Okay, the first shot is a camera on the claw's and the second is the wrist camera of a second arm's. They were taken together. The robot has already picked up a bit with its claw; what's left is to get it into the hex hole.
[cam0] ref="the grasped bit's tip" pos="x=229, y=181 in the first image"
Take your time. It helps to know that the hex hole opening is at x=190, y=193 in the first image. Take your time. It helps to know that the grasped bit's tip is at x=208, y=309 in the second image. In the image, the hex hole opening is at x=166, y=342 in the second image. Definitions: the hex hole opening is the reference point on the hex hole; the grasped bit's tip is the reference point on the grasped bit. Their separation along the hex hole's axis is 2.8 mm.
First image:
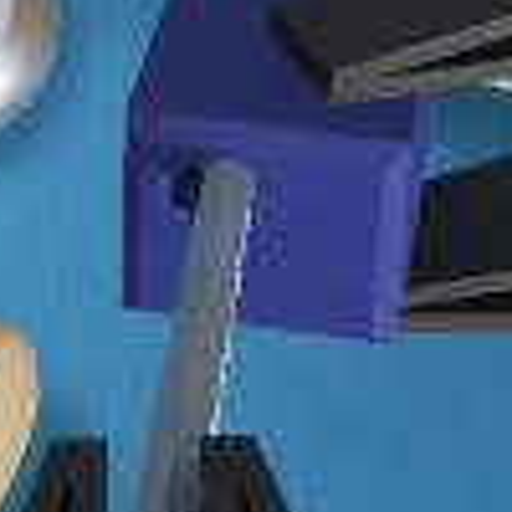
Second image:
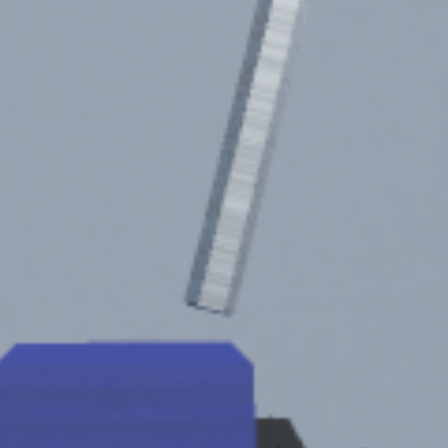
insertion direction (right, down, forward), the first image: [0.20, -0.44, 0.88]

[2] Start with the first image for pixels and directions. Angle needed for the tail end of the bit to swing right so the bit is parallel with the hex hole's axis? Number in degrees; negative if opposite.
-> -2
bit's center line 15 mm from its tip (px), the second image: x=249, y=143
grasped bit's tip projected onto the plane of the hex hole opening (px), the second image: x=208, y=341
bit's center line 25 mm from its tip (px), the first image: x=208, y=292

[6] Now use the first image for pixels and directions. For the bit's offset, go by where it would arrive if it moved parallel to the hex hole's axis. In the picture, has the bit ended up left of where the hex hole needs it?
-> No

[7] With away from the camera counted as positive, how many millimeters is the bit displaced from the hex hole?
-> -4 mm

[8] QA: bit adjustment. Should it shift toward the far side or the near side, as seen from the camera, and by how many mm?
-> Far side, 4 mm
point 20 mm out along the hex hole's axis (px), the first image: x=145, y=334
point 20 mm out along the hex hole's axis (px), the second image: x=163, y=120

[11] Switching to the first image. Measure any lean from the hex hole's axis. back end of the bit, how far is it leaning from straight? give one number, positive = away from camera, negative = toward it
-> -15°

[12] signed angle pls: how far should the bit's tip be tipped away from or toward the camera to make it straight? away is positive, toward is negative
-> -15°
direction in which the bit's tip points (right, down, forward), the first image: [0.10, -0.21, 0.97]
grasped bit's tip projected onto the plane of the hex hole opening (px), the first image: x=234, y=163

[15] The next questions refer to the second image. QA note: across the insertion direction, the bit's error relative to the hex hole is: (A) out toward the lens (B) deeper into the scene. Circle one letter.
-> A

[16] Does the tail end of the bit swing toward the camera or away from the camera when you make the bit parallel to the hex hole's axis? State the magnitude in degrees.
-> 5° away
